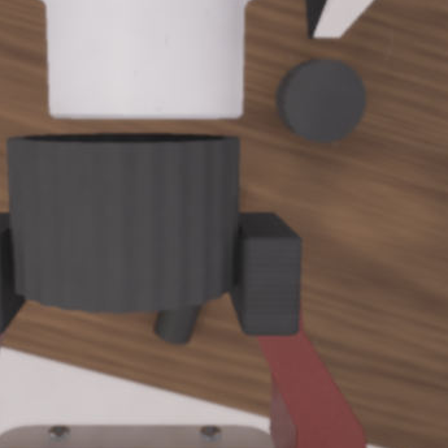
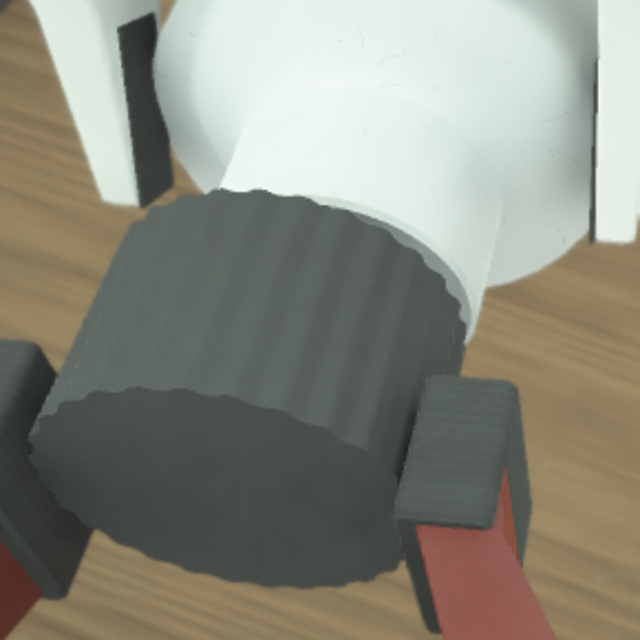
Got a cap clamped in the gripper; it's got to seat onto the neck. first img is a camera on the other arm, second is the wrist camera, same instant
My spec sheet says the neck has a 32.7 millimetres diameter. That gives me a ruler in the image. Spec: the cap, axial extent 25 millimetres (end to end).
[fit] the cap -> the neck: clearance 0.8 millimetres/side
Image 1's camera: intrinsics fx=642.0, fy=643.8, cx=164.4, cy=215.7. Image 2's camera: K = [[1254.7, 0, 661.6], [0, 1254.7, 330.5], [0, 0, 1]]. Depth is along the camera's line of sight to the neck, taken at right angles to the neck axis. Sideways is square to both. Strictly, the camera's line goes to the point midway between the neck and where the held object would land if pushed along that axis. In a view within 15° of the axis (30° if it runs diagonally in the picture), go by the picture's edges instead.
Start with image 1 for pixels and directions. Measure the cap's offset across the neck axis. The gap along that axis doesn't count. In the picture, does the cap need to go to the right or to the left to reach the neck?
It needs to go to the right.
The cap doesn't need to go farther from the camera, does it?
Yes, it does.
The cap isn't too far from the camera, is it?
No, it isn't.
